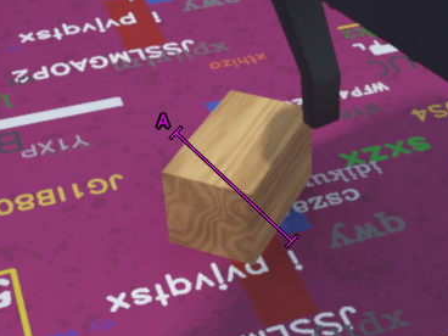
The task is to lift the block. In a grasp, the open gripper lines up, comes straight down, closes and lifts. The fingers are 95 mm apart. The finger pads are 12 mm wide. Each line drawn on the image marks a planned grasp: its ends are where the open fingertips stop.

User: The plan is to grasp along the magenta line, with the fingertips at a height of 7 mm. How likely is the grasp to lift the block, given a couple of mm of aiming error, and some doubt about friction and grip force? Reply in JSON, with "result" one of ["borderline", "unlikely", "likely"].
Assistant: {"result": "likely"}
